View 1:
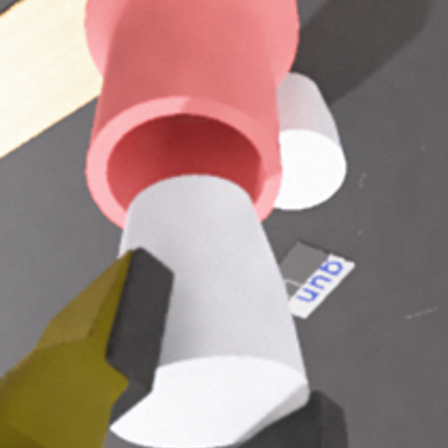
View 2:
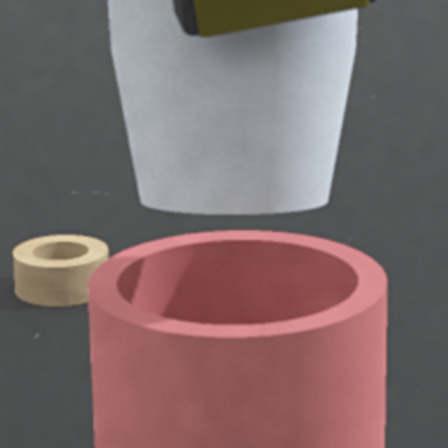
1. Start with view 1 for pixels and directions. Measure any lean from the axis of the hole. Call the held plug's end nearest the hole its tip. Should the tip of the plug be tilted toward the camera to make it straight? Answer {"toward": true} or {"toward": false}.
{"toward": false}
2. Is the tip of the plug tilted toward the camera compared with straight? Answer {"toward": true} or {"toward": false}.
{"toward": true}
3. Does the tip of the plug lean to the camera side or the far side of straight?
It leans to the camera side, by 8.5°.
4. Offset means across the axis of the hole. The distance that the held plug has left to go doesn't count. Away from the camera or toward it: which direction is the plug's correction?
Toward the camera.
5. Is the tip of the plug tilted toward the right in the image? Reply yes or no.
no
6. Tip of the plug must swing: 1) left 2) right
2
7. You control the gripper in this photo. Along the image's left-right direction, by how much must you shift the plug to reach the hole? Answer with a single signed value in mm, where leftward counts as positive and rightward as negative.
+1 mm
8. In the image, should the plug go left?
Yes
